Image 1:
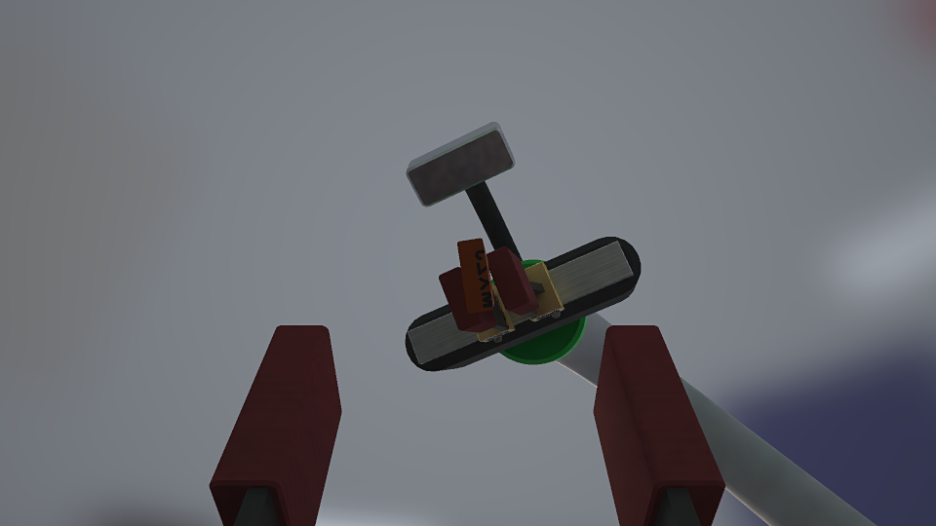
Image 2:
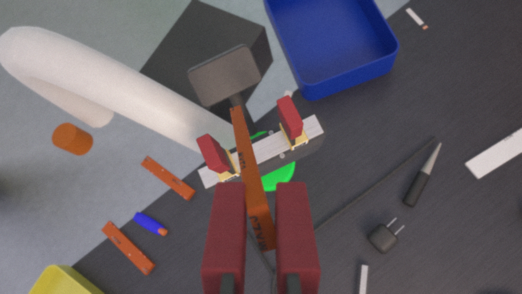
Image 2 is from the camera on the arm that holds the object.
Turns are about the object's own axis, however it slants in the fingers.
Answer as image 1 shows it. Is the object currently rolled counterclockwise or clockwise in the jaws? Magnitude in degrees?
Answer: clockwise, 15°

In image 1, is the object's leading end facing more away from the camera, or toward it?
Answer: toward
